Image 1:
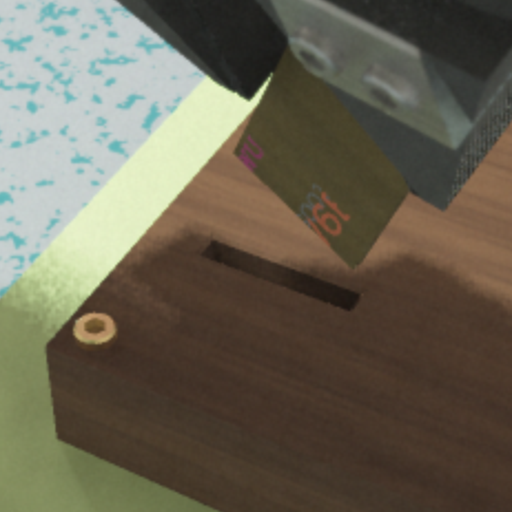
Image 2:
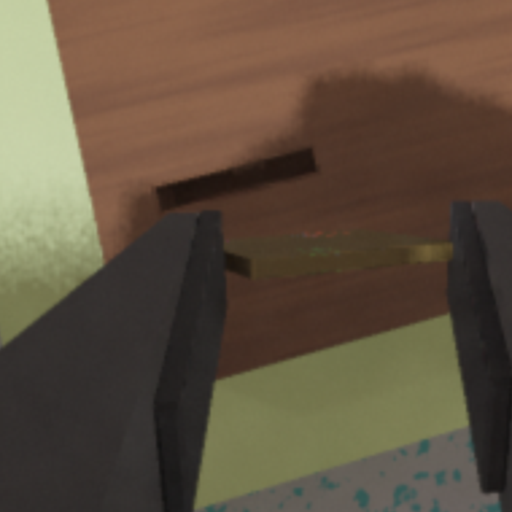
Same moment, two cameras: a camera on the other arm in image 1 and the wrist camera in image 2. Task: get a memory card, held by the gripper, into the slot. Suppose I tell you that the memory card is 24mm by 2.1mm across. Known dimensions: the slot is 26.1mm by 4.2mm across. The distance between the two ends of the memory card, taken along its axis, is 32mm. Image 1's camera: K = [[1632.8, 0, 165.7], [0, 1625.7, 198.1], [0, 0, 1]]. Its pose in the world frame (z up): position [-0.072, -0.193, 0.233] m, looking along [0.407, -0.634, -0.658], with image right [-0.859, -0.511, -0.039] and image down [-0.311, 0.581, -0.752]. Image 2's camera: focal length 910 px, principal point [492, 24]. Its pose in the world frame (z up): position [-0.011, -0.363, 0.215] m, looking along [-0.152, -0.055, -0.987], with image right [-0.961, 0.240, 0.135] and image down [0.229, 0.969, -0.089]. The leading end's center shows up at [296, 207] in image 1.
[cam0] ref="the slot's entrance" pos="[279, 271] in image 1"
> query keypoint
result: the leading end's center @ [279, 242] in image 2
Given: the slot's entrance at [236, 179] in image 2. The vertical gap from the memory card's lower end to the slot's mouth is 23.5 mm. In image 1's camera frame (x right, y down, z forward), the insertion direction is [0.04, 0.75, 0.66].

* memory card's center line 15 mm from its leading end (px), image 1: [333, 144]
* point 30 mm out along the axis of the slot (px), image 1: [280, 120]
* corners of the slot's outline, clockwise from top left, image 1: [213, 236], [361, 291], [349, 308], [199, 252]
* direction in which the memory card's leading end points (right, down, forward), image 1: [-0.27, 0.57, 0.77]
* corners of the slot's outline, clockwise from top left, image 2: [154, 187], [311, 147], [317, 171], [160, 212]
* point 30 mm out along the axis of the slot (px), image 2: [205, 197]
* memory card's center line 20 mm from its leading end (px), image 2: [325, 252]
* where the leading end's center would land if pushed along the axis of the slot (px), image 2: [293, 222]
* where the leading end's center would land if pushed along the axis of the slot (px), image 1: [294, 324]
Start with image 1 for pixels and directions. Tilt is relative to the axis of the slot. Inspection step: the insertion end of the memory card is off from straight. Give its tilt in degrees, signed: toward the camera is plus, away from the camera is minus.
-11°
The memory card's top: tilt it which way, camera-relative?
Away from the camera.
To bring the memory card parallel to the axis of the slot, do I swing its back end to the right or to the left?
left
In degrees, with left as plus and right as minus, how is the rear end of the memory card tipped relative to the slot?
-19°
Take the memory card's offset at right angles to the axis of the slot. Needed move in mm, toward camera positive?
-11.5 mm
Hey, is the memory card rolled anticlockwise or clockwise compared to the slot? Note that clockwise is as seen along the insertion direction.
clockwise
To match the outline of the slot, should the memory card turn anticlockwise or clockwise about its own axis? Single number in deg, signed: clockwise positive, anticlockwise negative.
-13
